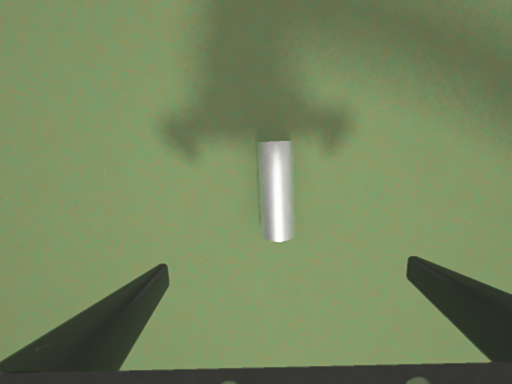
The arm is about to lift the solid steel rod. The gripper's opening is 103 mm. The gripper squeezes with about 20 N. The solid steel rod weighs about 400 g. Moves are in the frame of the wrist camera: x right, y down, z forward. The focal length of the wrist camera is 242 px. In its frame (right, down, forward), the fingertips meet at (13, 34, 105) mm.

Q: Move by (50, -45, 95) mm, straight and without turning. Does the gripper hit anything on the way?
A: Yes.
